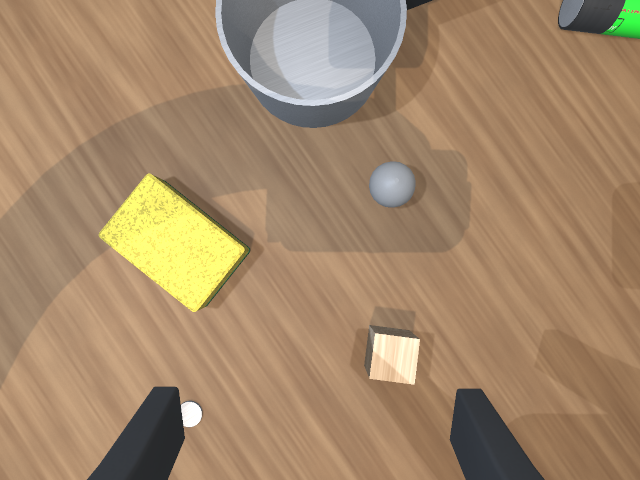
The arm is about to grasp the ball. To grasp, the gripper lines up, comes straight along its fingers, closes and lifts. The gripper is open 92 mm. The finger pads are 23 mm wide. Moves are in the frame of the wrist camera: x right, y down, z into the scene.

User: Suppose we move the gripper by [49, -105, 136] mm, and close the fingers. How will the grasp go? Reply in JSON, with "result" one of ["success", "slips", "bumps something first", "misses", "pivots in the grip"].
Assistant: {"result": "success"}
